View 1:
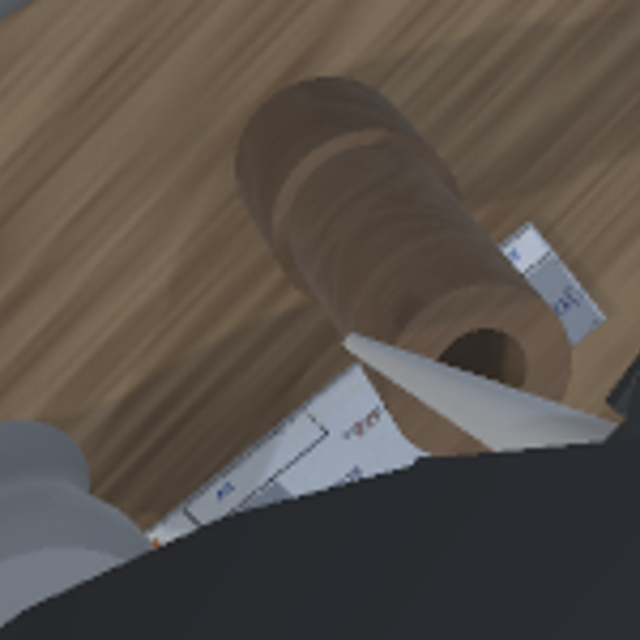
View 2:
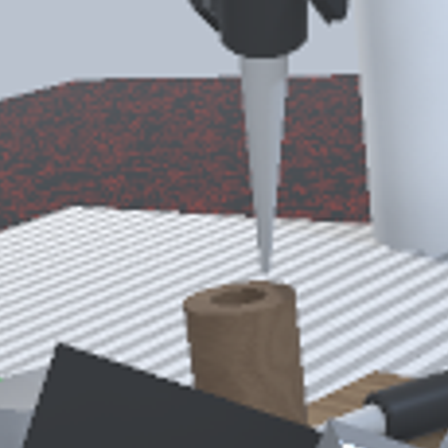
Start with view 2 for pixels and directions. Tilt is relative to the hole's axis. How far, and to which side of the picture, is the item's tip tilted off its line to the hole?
5° to the left

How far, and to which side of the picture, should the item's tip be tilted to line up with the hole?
5° to the right

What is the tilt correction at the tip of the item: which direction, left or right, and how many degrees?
Right, 5°

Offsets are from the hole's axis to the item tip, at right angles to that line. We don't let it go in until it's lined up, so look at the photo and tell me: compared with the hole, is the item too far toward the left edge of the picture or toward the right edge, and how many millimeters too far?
Toward the right edge, 6 mm

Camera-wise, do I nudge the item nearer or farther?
nearer

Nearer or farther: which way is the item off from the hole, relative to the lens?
Farther

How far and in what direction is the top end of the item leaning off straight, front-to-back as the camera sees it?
18° toward the camera

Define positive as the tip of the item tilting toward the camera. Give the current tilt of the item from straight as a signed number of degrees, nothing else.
-18
